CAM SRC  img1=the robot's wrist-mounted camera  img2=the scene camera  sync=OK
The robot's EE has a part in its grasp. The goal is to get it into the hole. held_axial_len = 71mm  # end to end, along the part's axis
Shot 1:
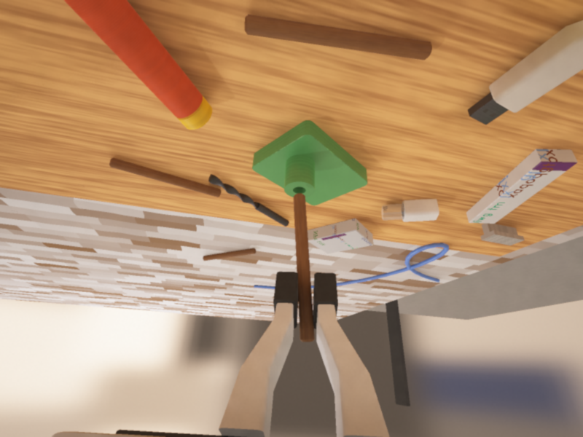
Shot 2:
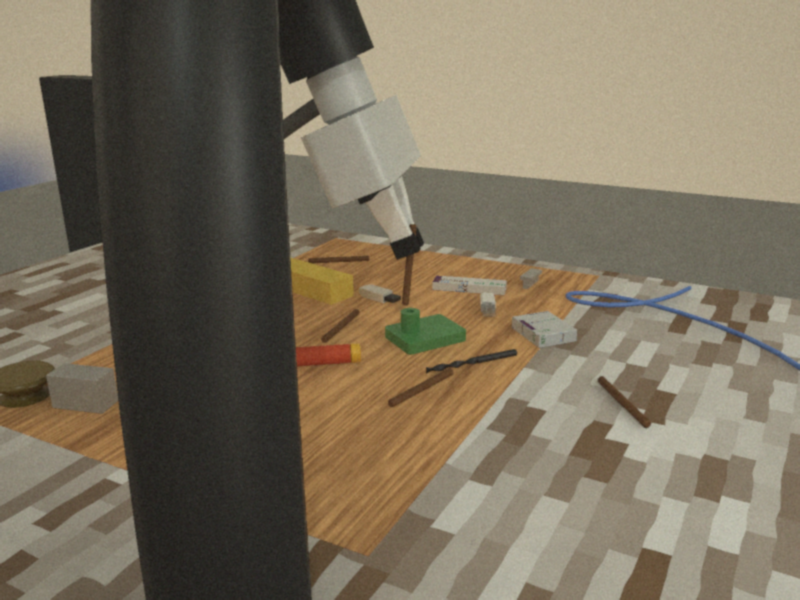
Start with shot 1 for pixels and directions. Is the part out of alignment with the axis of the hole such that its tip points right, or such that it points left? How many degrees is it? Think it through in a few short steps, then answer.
Tip at (299, 195)
50 mm back along its center line: (304, 291)
If it were straight, that would be at (295, 290)
The difference has a component of 8.9 px right
At about 2.2 px/mm, that's 8.9 / 2.2 = 4.0 mm
Its back end leans asin(4.0 / 50) = 5° that way, so its tip points left
So: left, 5°
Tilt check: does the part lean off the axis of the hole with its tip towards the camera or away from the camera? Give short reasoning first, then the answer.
Tip at (299, 195)
50 mm back along its center line: (304, 291)
If it were straight, that would be at (295, 290)
The difference has a component of 2.2 px away from the camera
At about 0.52 px/mm, that's 2.2 / 0.52 = 4.2 mm
Its back end leans asin(4.2 / 50) = 5° that way, so its tip points towards the camera
So: towards
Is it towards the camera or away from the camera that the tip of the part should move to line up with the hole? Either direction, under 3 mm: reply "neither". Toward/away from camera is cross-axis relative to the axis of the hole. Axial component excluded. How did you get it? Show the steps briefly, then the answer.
Shot 1: tip at (299, 195), hole at (299, 190)
Shot 2: tip at (405, 304), hole at (410, 311)
Let g be the gap along the axis, d the offset away from shot 1's camera, and s the offset to the right in shot 1
s ≈ -0.1 mm
In shot 1 it looks 2.5 mm out along the axis: 0.84 g + 0.54 d = 2.5
In shot 2 it looks -4.4 mm across the axis (right is positive): 0.97 d + 0.23 s = -4.4
Solving: g = 5.9 mm, d = -4.5 mm
So: away
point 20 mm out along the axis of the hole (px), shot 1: (298, 223)
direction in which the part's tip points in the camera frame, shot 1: [-0.04, -0.92, 0.38]
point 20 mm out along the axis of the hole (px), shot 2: (410, 289)
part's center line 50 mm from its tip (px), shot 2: (410, 248)
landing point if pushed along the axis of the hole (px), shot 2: (405, 310)
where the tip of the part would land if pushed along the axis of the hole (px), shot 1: (299, 185)
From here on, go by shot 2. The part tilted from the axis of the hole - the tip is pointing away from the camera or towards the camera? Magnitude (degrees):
towards, 3°
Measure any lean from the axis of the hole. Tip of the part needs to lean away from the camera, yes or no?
Yes
